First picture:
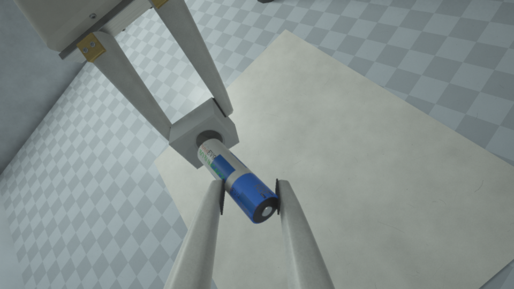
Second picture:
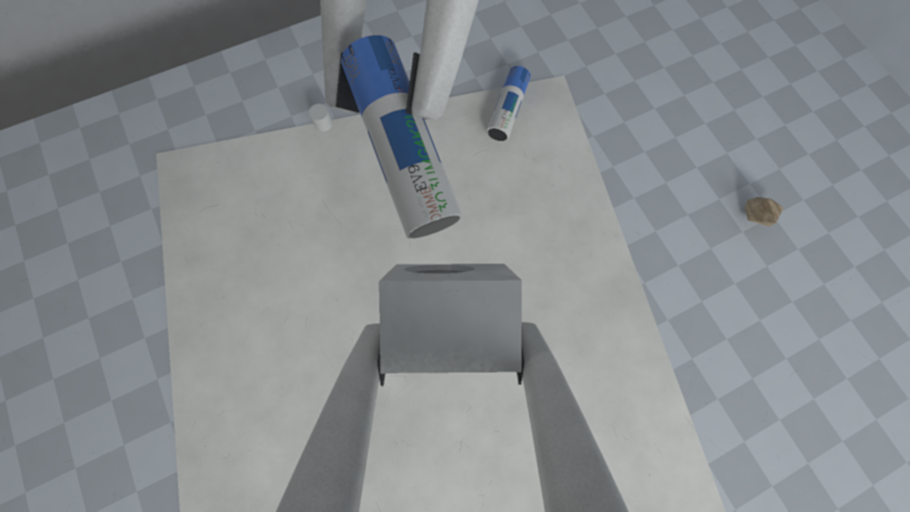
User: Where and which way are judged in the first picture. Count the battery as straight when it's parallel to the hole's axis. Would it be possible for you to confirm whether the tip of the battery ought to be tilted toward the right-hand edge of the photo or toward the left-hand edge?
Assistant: It ought to be tilted toward the right-hand edge.
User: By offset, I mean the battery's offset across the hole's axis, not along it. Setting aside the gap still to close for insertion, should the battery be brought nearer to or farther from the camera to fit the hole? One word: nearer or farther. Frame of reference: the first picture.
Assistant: farther
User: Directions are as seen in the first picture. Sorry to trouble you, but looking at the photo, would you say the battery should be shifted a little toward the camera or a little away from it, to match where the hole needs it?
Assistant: away
